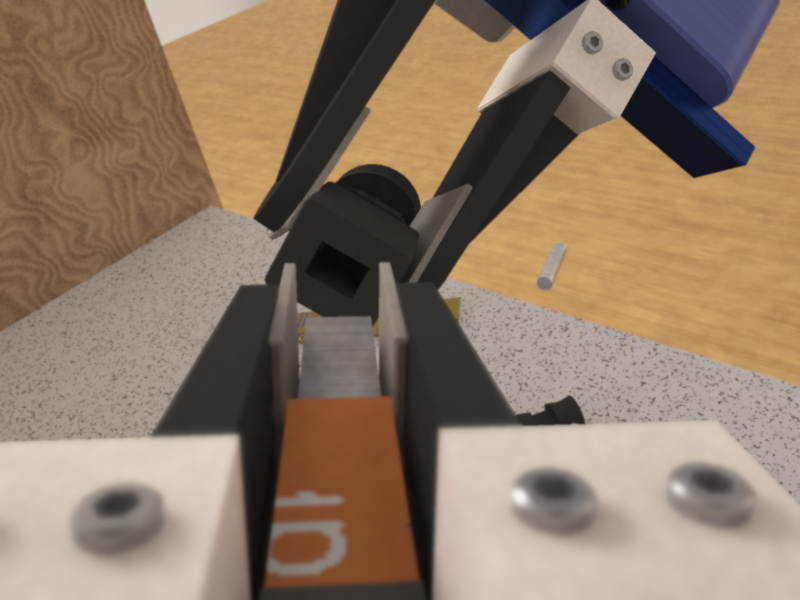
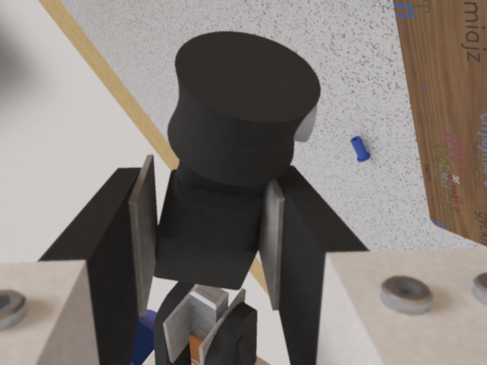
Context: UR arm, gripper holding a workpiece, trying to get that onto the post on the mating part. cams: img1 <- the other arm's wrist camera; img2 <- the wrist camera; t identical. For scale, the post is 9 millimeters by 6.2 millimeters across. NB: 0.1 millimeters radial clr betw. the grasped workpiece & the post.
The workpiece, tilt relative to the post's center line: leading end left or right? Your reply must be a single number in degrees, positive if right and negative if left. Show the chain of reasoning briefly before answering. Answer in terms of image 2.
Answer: Leading end at (201, 251)
50 mm back along its center line: (246, 83)
If it were straight, that would be at (194, 63)
The difference has a component of 50.9 px right
At about 6.54 px/mm, that's 50.9 / 6.54 = 7.8 mm
Its tail end leans asin(7.8 / 50) = 9° that way, so its leading end points left
Final answer: -9
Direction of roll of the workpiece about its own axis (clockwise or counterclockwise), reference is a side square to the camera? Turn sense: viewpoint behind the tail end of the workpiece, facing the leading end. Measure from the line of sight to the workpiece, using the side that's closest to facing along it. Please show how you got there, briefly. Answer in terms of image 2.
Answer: Across its leading end, its midline runs from (158, 244) to (243, 258)
Square to the camera, that would run from (159, 240) to (243, 261)
So it's rolled about 6° counterclockwise
Final answer: counterclockwise
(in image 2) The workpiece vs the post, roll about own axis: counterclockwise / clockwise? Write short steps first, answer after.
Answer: Across its leading end, its midline runs from (158, 244) to (243, 258)
Matched to the post, that would run from (167, 227) to (236, 275)
So it's rolled about 29° counterclockwise
Final answer: counterclockwise
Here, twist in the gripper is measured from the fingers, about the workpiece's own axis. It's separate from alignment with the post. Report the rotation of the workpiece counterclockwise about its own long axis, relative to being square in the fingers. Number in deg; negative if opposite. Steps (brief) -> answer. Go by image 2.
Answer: Across its leading end, its midline runs from (158, 244) to (243, 258)
Square in the fingers, that would run from (157, 249) to (243, 253)
So it's rolled about 8° clockwise
Final answer: -8
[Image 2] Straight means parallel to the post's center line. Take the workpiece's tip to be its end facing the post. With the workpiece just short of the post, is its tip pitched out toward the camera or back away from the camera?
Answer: Back away from the camera
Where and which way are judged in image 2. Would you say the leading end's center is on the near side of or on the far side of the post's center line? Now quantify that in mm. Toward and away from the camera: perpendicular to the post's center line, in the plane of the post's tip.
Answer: near side, 2.0 mm
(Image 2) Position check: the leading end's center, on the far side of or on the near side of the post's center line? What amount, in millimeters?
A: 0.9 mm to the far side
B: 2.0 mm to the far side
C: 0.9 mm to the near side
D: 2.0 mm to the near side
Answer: D
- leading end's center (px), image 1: (337, 270)
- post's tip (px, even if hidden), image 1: (338, 334)
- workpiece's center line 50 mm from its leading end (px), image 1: (374, 211)
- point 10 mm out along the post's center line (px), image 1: (338, 309)
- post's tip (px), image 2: (209, 291)
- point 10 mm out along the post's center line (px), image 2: (208, 271)
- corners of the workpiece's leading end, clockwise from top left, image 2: (165, 213), (245, 227), (240, 292), (151, 277)
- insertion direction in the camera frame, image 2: [-0.05, 0.69, 0.72]
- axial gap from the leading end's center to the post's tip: 22.0 mm
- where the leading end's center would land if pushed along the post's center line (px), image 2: (203, 298)
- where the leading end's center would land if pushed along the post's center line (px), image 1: (337, 318)
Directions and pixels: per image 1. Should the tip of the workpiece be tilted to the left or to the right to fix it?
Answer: The tip should be tilted to the right.
